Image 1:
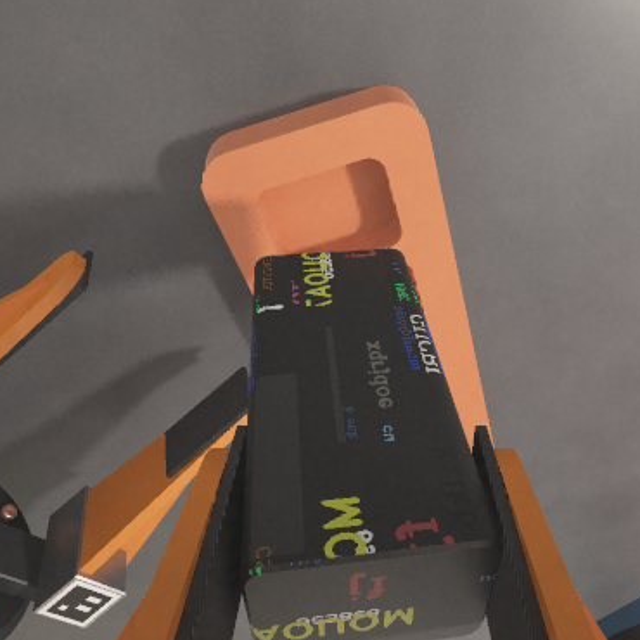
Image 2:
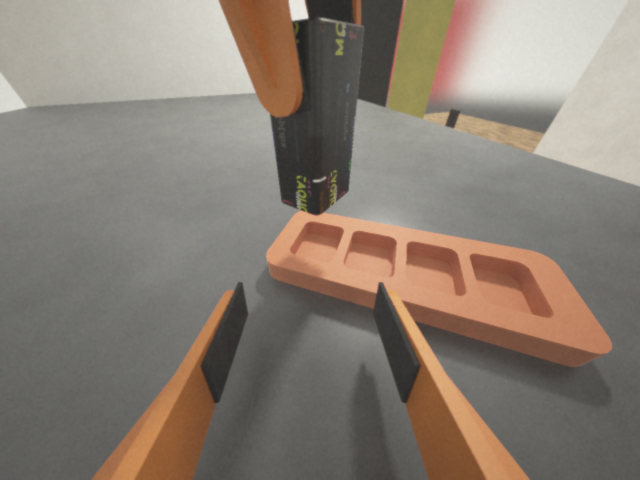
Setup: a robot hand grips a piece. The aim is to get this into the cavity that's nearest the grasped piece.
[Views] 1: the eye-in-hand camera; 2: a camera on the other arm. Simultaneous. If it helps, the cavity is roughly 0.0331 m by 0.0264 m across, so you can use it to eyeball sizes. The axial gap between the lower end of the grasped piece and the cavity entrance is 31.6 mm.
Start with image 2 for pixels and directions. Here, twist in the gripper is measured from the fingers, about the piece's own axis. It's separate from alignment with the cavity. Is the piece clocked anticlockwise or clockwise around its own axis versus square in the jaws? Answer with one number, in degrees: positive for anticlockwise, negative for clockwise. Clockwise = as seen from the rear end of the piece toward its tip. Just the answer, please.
-1

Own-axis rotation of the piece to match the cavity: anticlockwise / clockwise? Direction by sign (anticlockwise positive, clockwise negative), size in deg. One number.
16

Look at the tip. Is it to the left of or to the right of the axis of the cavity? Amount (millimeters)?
Left, 1 mm

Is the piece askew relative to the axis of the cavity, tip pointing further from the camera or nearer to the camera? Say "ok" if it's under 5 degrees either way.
ok

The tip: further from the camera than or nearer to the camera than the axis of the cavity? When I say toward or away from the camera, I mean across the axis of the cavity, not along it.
Nearer

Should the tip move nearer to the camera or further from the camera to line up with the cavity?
Further
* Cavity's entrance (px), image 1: [331, 219]
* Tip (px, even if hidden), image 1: [331, 297]
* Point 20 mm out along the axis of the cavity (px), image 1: [339, 263]
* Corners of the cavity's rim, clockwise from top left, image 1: [250, 194], [381, 153], [405, 242], [287, 278]
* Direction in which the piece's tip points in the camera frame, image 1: [-0.13, -0.58, 0.80]
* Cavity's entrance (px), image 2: [318, 239]
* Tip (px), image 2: [316, 196]
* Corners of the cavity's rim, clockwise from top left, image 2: [307, 220], [345, 227], [331, 264], [287, 252]
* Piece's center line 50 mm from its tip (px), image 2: [314, 74]
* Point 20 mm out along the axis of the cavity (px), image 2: [317, 212]
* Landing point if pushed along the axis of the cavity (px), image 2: [316, 242]
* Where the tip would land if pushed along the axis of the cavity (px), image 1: [321, 222]
